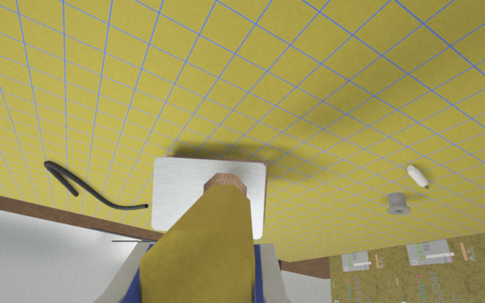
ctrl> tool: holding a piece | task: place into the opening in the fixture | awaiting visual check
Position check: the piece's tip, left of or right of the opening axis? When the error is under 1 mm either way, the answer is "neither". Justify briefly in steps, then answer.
Leading end at (223, 210), opening at (224, 195)
Gap along the axis ≈ 39.3 mm
Pushed straight in, it lands at (232, 199)
Its miss has a component of 7.6 px right
Scale that way ≈ 1.16 px/mm
Offset = 7.6 / 1.16 = 6.6 mm
Answer: Right
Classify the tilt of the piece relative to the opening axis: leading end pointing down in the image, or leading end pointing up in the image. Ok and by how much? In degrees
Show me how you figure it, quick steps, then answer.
Leading end at (223, 210)
50 mm back along its center line: (215, 232)
If it were straight, that would be at (206, 233)
The difference has a component of 1.0 px up in the image
At about 1.9 px/mm, that's 1.0 / 1.9 = 0.5 mm
Its tail end leans asin(0.5 / 50) = 1° that way, so its leading end points down in the image
Answer: 1° down
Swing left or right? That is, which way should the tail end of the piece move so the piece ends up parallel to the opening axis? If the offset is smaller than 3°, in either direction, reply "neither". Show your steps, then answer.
Leading end at (223, 210)
50 mm back along its center line: (215, 232)
If it were straight, that would be at (206, 233)
The difference has a component of 9.4 px right
At about 1.87 px/mm, that's 9.4 / 1.87 = 5.0 mm
Its tail end leans asin(5.0 / 50) = 6° that way, so its leading end points left
Answer: Left
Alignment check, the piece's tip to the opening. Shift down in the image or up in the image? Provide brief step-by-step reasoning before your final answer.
Leading end at (223, 210), opening at (224, 195)
Gap along the axis ≈ 39.3 mm
Pushed straight in, it lands at (232, 199)
Its miss has a component of 4.3 px down in the image
Scale that way ≈ 1.17 px/mm
Offset = 4.3 / 1.17 = 3.7 mm
Answer: Up
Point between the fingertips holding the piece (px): (206, 258)
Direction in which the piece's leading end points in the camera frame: [0.01, -0.01, 1.00]
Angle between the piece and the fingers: 21°
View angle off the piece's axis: 14°
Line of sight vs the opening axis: 15°
